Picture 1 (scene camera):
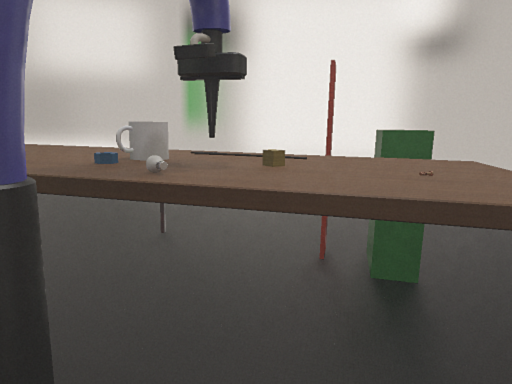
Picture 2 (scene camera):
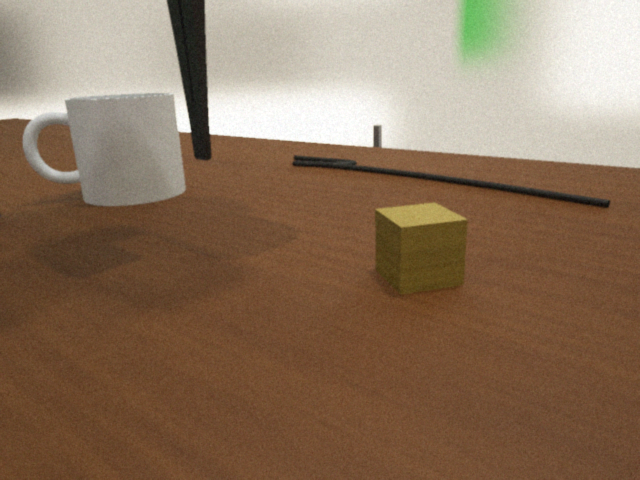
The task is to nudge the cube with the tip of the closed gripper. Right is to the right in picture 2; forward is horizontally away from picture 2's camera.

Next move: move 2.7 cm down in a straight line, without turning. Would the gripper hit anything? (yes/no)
no
